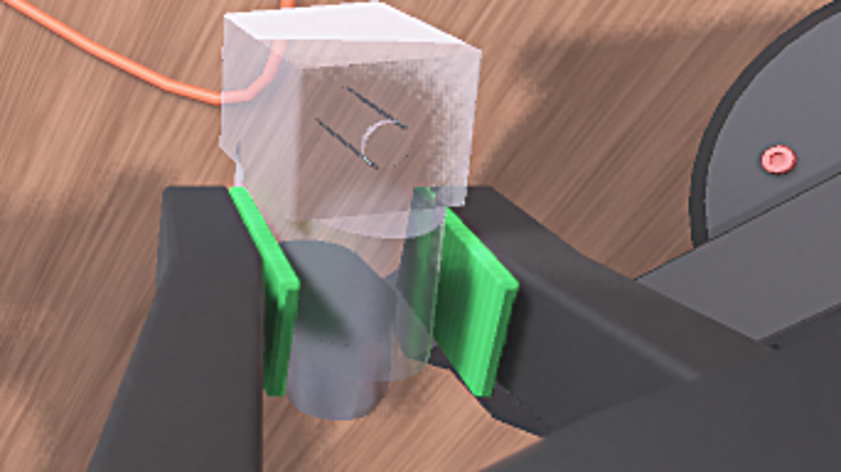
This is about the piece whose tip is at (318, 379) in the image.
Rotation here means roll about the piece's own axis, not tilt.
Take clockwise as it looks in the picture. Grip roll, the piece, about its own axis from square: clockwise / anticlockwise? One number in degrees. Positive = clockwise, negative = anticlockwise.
-5
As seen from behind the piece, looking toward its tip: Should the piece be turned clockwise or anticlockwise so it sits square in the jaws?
clockwise
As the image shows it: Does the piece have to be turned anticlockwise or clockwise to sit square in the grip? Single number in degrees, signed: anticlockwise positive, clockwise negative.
-5
